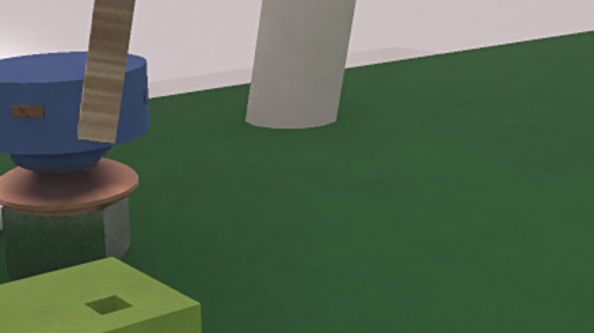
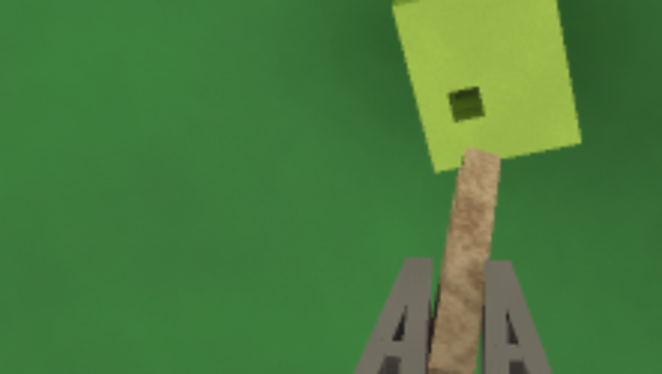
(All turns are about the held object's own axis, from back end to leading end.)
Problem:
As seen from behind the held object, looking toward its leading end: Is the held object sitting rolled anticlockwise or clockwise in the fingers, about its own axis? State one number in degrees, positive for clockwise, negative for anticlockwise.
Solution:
13
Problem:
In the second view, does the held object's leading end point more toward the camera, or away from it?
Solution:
away
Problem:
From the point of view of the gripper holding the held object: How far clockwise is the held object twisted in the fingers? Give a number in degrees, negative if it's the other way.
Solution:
13
